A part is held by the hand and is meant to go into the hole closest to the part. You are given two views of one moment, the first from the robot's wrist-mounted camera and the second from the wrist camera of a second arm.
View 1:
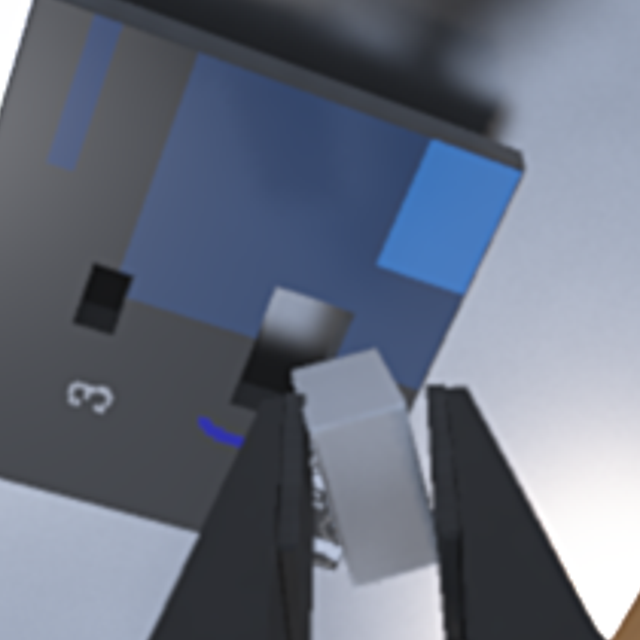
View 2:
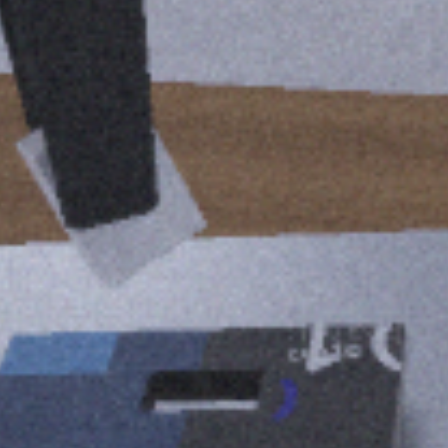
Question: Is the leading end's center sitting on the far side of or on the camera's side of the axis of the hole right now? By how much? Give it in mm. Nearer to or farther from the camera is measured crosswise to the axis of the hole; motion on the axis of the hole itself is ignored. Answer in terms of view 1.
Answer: camera's side, 3.7 mm

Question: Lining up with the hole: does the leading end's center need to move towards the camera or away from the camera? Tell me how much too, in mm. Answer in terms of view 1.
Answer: away, 3.7 mm

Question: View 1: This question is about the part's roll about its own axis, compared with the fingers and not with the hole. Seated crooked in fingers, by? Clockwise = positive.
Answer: -10°

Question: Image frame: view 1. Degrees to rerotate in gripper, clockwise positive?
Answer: +10°

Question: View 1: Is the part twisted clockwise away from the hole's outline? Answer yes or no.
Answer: No

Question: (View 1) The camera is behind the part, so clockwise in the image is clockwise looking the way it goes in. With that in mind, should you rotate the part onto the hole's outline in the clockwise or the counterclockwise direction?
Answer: Rotate it in the clockwise direction.

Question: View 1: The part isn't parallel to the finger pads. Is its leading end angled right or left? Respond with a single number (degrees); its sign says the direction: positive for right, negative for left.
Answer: -7

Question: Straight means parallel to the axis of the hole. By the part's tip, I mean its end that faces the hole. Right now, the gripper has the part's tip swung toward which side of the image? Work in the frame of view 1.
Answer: Left

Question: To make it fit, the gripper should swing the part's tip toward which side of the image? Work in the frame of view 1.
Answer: Right

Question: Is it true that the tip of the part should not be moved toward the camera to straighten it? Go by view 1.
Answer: No

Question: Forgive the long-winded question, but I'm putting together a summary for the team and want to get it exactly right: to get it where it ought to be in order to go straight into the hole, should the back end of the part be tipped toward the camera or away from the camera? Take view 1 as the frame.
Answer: Away

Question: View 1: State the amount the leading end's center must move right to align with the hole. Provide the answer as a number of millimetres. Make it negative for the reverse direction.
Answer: -7.2

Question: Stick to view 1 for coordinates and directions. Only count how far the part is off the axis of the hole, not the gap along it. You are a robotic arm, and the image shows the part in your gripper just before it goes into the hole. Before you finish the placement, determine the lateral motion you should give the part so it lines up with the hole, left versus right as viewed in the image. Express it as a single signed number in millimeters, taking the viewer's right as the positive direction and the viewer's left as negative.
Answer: -7.2 mm
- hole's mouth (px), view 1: [291, 359]
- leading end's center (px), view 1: [352, 430]
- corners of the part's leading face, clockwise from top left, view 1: [291, 370], [375, 347], [411, 489], [330, 512]
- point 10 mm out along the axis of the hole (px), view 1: [288, 403]
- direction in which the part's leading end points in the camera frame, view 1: [-0.23, -0.20, 0.95]
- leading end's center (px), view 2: [148, 249]
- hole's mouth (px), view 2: [201, 389]
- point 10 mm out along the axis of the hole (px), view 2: [192, 334]
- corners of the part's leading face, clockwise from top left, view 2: [90, 272], [184, 210], [208, 226], [111, 290]
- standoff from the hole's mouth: 21.2 mm
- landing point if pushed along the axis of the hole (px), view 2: [169, 369]
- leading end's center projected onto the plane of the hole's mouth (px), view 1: [351, 333]

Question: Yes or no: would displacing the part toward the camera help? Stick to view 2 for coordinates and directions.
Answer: Yes

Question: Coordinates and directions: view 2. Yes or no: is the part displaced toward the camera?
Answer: No
